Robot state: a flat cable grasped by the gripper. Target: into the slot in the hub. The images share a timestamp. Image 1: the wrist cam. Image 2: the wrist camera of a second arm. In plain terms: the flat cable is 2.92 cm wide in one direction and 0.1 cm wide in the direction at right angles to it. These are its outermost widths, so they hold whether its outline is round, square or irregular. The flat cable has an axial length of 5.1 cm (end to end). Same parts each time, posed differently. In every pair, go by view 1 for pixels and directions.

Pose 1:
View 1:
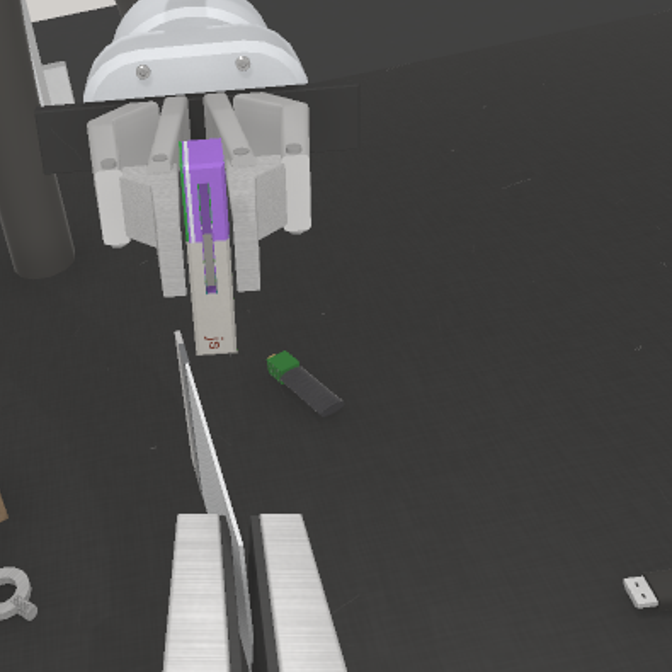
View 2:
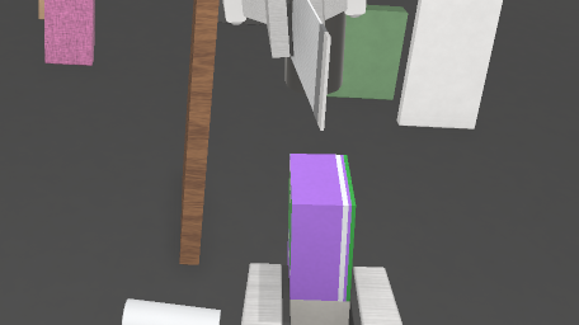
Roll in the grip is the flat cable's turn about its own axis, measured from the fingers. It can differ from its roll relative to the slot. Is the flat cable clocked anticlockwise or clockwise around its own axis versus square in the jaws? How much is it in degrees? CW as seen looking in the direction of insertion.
Anticlockwise, 6°
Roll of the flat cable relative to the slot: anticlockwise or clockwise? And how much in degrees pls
Anticlockwise, 2°
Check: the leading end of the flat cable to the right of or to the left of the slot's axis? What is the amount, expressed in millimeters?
Left, 6.6 mm
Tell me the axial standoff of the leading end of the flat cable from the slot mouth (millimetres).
62.3 mm

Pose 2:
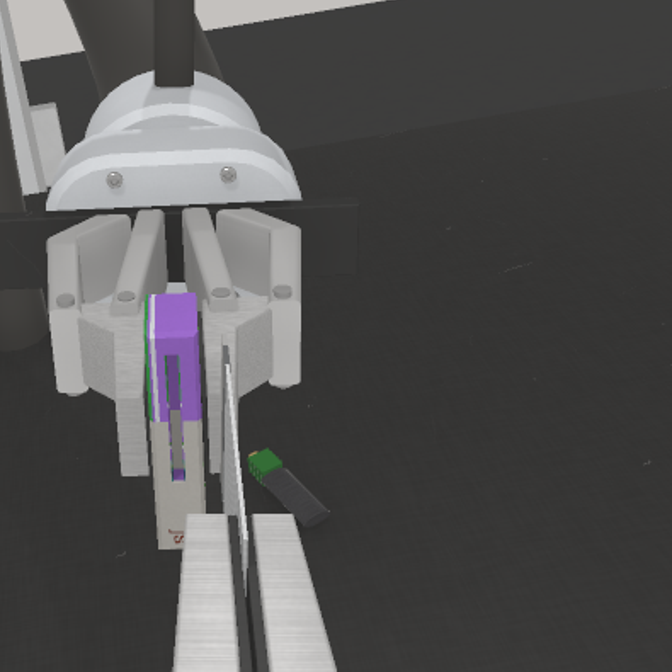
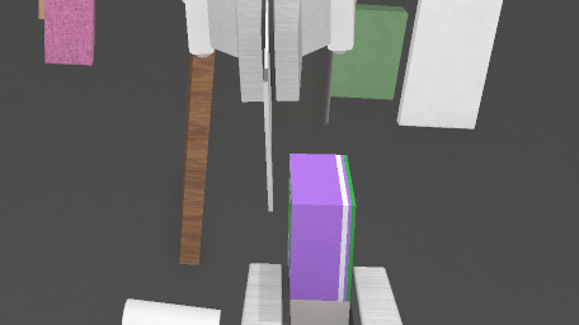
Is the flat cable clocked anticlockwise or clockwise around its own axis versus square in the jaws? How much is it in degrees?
0°
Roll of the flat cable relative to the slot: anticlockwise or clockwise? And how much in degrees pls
Clockwise, 2°
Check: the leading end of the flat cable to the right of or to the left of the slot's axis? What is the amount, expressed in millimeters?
Right, 9.4 mm
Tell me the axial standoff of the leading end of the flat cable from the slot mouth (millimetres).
11.2 mm
